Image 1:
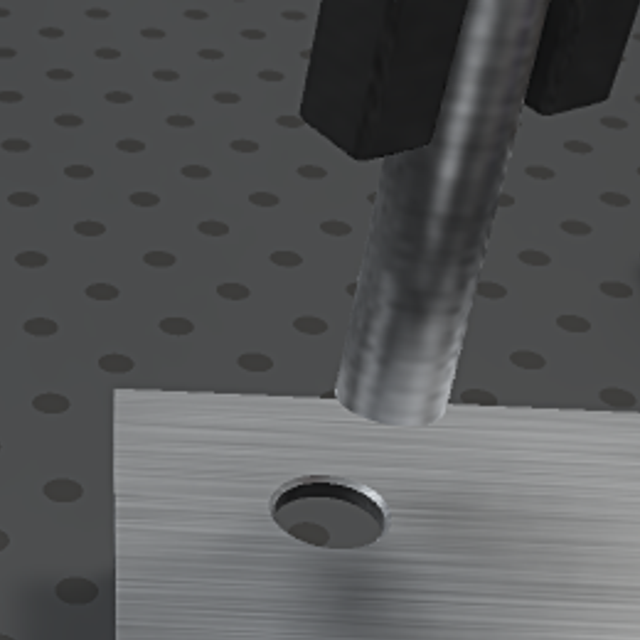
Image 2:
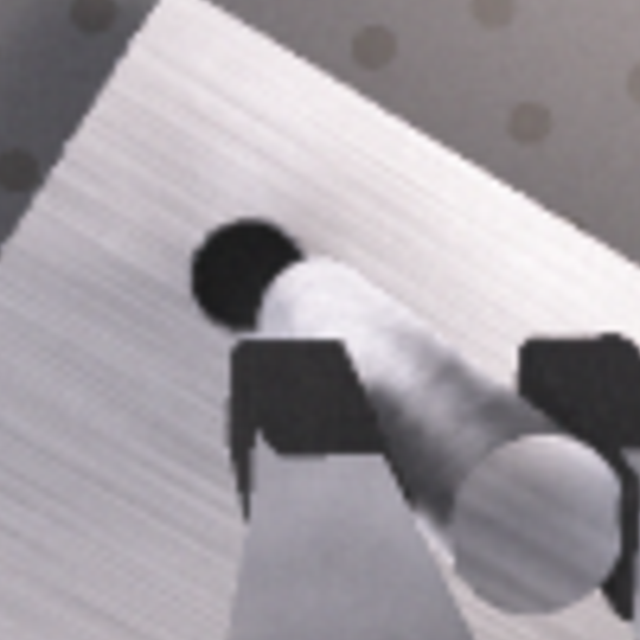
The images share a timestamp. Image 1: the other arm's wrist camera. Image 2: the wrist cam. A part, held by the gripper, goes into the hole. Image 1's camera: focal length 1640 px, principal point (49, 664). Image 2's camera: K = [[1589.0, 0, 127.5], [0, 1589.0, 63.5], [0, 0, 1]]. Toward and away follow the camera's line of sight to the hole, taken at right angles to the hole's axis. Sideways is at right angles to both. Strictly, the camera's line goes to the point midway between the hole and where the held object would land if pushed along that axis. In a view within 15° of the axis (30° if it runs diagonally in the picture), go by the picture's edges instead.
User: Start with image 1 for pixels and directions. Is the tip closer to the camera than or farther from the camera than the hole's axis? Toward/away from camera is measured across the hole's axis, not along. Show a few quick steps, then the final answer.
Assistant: Image 1: tip at (390, 399), hole at (330, 511)
Image 2: tip at (318, 318), hole at (249, 279)
Let g be the gap along the axis, d the offset away from image 1's camera, and s the offset to the right in image 1
s ≈ 3.6 mm
In image 1 it looks 11.6 mm out along the axis: 0.81 g + 0.59 d - 0.01 s = 11.6
In image 2 it looks 4.5 mm across the axis (right is positive): 0.91 d + 0.41 s = 4.5
Solving: g = 11.9 mm, d = 3.3 mm
So: Farther
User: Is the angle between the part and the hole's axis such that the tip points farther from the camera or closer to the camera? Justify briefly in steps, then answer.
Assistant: If it were straight, the part would be seen about 58° from end-on
It's seen about 65° from end-on
Its tail end leans 65 - 58 = 7° farther from the camera, so its tip points closer to the camera
So: Closer
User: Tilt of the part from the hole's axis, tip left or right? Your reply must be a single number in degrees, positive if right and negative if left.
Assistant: -1
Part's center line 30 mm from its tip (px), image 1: (462, 88)
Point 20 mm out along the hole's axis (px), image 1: (363, 338)
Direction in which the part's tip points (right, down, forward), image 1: [-0.09, 0.81, 0.58]
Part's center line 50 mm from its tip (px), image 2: (536, 523)
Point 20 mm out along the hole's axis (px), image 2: (275, 347)
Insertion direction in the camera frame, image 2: [-0.04, -0.15, 0.99]
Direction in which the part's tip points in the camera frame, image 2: [-0.14, -0.08, 0.99]
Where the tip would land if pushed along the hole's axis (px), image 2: (299, 280)
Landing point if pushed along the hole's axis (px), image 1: (369, 498)
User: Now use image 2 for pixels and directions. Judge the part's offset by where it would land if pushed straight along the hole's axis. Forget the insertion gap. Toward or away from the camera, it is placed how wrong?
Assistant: Too far away from the camera
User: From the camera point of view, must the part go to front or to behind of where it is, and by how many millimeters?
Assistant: To front, 2.1 mm
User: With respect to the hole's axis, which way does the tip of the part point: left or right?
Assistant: Left
